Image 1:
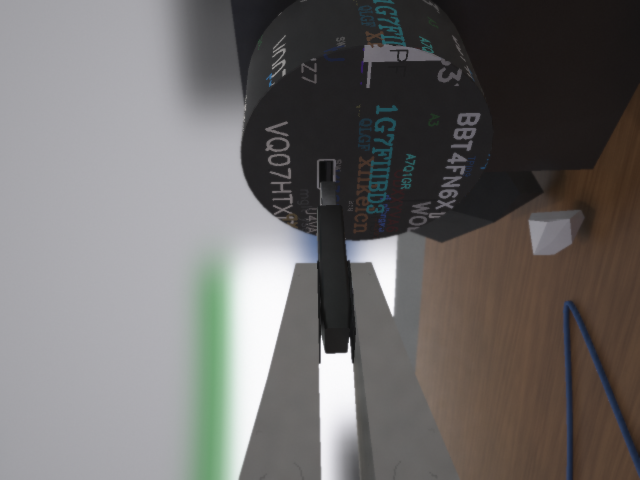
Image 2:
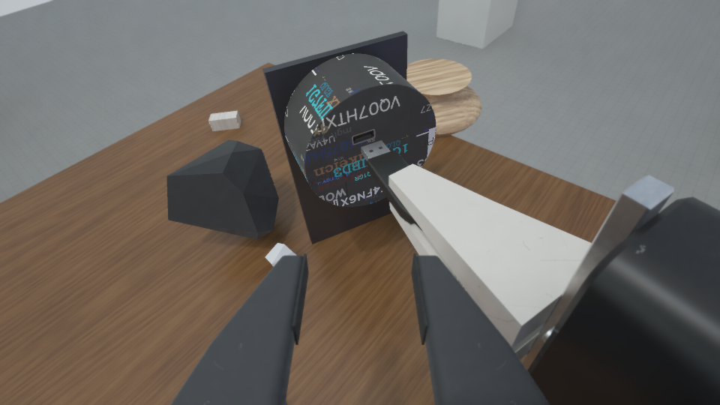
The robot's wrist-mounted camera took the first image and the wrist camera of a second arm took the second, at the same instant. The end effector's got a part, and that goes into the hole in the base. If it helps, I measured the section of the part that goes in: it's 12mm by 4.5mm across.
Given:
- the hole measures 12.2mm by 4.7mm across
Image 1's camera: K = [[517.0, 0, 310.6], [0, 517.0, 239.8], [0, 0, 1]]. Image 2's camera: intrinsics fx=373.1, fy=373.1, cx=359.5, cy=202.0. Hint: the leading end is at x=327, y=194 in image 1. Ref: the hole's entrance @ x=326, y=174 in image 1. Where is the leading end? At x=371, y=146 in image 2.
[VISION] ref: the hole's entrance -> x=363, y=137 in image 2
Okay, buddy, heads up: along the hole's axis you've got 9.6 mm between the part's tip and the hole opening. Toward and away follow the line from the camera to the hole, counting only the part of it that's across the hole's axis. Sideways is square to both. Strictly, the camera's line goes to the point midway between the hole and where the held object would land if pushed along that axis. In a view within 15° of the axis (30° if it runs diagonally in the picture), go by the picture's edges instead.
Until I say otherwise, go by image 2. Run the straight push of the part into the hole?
Yes. It's lined up and straight, so push it straight in.
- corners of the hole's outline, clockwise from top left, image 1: x=319, y=160, x=333, y=160, x=332, y=187, x=319, y=187
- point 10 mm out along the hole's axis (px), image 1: x=327, y=195
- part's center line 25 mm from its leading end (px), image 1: x=331, y=255
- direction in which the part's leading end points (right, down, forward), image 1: [-0.02, -0.77, 0.64]
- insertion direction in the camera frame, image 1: [-0.02, -0.76, 0.64]
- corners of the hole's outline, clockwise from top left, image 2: x=352, y=136, x=373, y=130, x=374, y=137, x=353, y=144
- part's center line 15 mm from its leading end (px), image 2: x=384, y=163
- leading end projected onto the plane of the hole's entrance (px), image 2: x=363, y=137
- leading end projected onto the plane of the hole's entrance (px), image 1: x=326, y=174
